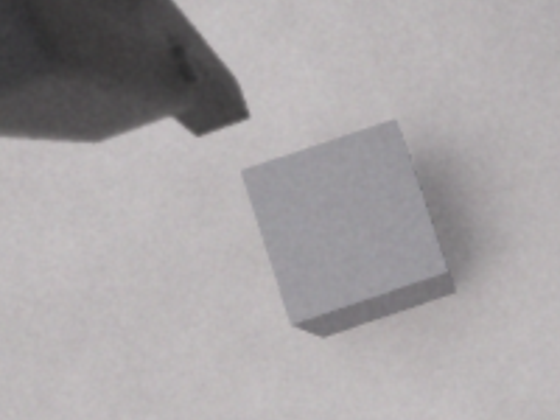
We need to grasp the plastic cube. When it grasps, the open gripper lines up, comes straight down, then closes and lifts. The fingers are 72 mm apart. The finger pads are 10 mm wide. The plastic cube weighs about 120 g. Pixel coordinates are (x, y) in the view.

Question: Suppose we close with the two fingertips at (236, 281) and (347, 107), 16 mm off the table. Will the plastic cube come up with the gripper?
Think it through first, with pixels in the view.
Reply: Way in: clear.
The fingers overlap it by 35 mm from their tips.
They meet a corner or a slope.
That's too steep for friction to hold.
Answer: No
